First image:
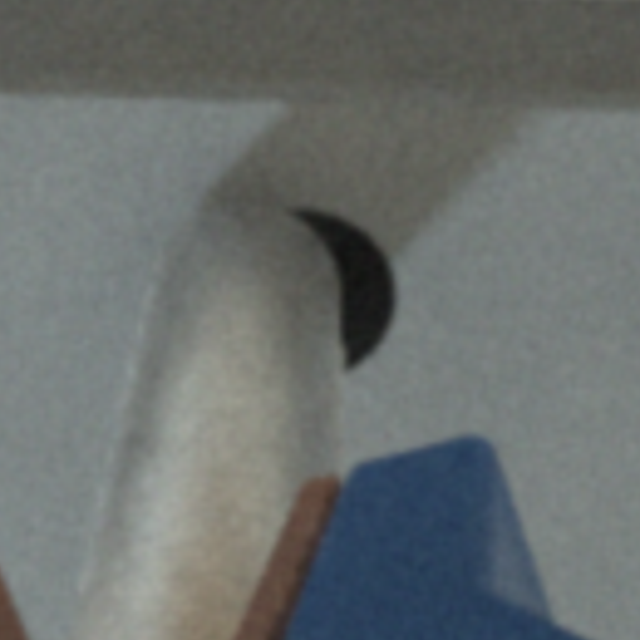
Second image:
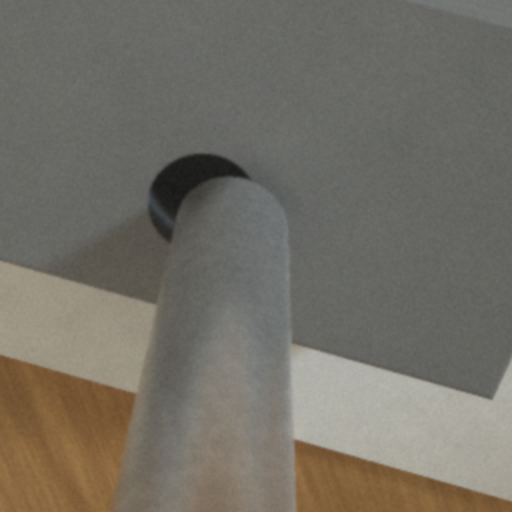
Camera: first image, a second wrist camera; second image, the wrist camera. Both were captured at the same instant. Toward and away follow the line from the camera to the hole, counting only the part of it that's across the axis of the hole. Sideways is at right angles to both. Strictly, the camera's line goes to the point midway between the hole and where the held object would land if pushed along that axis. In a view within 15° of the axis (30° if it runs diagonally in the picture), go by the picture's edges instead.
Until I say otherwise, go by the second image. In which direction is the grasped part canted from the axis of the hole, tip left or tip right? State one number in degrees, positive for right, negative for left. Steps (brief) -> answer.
Tip at x=231, y=227
50 mm back along its center line: x=206, y=479
If it were straight, that would be at x=268, y=481
The difference has a component of 62.0 px left
At about 11.39 px/mm, that's 62.0 / 11.39 = 5.4 mm
Its tail end leans asin(5.4 / 50) = 6° that way, so its tip points right
Answer: 6

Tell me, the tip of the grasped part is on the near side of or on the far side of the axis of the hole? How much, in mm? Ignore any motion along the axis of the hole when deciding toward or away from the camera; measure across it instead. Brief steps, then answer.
The second image: tip at x=231, y=227, hole at x=202, y=204
The first image: tip at x=244, y=292, hole at x=302, y=296
Let g be the gap along the axis, d the offset away from the second image's camera, and s the offset to the right in the second image
s ≈ 3.7 mm
In the second image it looks 3.5 mm out along the axis: 0.42 g + 0.91 d - 0.03 s = 3.5
In the first image it looks 1.0 mm out along the axis: 0.38 g - 0.73 d + 0.58 s = 1.0
Solving: g = 2.4 mm, d = 2.8 mm
Answer: far side, 2.8 mm
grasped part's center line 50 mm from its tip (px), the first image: x=218, y=559
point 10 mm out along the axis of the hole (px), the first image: x=288, y=342
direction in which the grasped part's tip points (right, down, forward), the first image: [-0.21, -0.22, 0.95]
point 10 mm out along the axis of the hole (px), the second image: x=205, y=236
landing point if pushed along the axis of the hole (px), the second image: x=230, y=220
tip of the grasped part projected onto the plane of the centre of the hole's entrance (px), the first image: x=248, y=282

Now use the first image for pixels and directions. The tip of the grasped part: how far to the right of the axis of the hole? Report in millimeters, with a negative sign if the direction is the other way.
-4.6

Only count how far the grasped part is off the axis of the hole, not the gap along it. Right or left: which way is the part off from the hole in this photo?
It's off to the left.
